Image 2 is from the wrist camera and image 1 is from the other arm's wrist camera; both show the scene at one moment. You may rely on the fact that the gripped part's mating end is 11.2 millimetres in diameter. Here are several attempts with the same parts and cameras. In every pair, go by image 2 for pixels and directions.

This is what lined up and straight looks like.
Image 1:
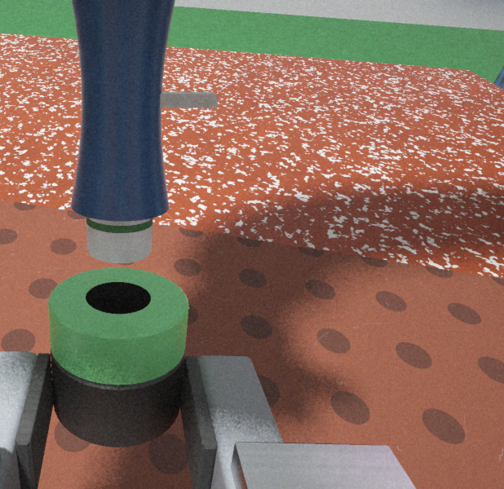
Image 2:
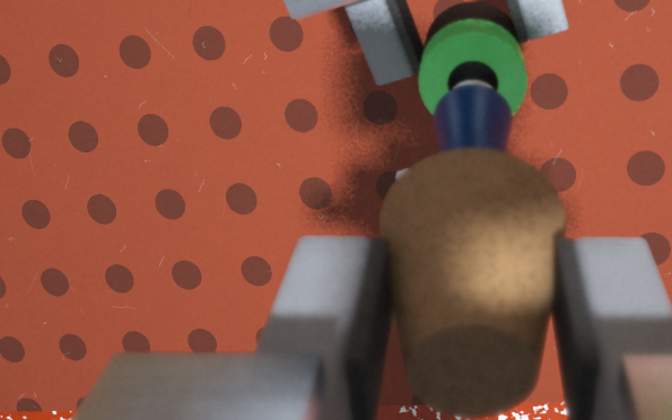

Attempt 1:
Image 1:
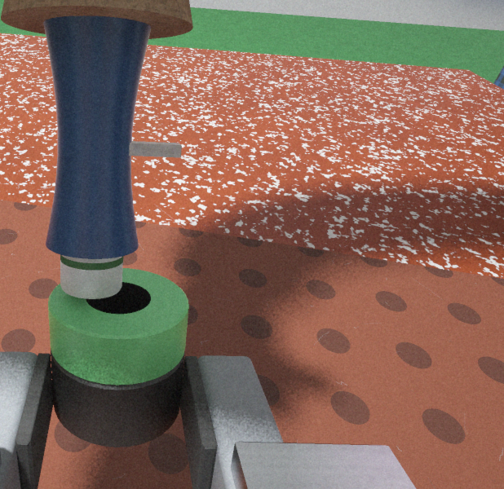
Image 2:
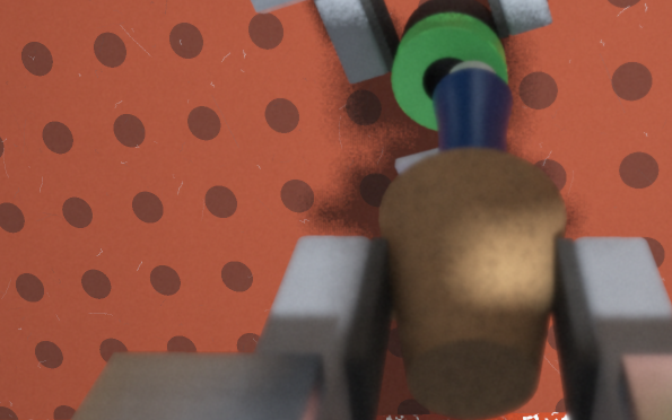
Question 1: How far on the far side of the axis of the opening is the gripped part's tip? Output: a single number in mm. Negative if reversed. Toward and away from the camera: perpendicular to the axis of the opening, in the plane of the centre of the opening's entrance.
-0.9
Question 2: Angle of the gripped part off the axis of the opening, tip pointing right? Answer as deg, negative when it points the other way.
0
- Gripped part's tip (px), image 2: (472, 82)
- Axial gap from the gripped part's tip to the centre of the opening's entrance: 1.5 mm

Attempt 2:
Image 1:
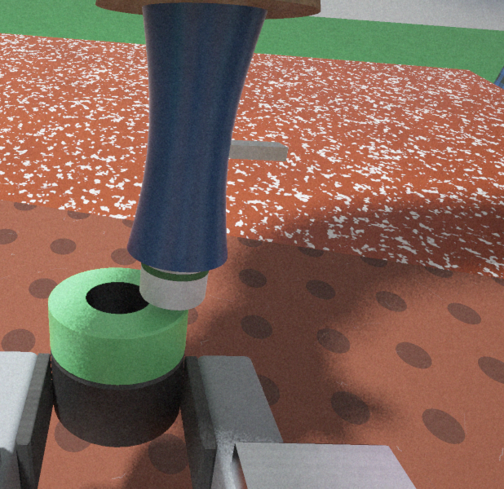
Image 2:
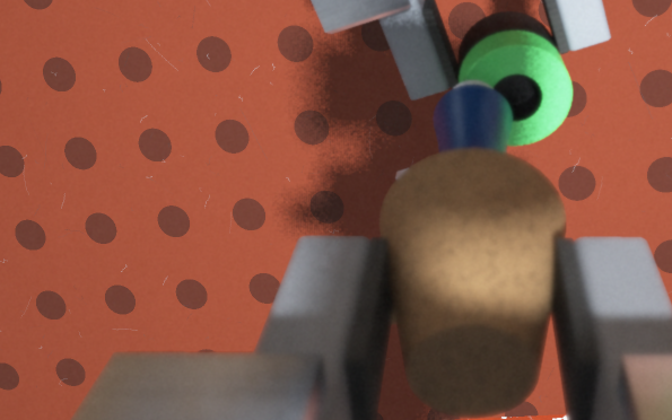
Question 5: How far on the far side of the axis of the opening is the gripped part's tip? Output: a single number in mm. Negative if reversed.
-2.1
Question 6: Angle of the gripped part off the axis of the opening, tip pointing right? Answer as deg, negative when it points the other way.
+2
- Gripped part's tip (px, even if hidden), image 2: (472, 102)
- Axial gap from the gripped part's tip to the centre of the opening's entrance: 2.8 mm
